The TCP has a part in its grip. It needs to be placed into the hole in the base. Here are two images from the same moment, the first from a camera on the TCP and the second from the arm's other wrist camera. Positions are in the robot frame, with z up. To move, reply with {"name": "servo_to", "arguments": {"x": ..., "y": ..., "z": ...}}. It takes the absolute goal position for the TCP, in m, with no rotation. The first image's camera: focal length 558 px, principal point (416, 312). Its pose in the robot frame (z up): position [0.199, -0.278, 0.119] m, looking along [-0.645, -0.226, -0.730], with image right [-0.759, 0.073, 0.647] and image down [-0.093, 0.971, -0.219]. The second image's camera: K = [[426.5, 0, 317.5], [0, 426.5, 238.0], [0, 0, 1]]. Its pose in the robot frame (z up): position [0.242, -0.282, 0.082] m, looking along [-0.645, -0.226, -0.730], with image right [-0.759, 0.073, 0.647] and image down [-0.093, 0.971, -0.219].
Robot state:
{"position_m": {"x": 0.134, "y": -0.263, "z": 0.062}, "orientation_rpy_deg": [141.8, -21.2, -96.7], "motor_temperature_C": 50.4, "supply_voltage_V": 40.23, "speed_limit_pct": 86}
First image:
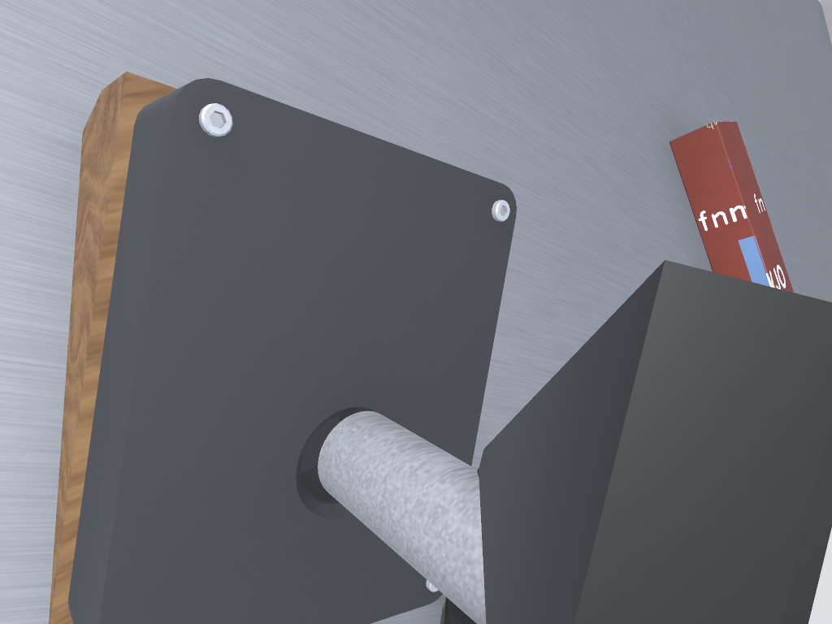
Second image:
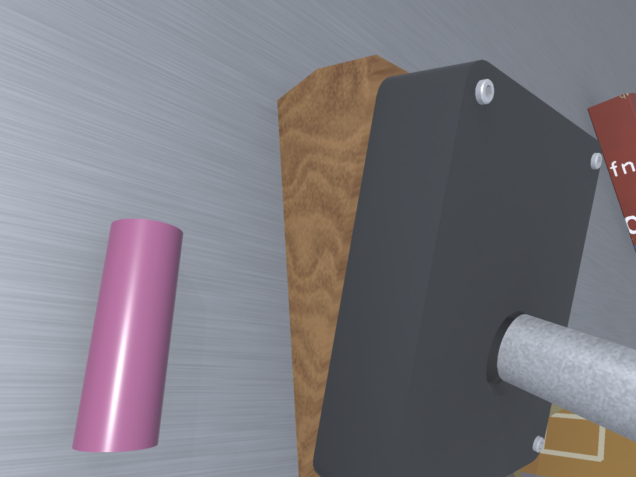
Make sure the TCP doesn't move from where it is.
{"name": "servo_to", "arguments": {"x": 0.134, "y": -0.263, "z": 0.062}}
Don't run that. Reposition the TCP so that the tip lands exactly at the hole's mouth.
{"name": "servo_to", "arguments": {"x": 0.136, "y": -0.262, "z": 0.061}}
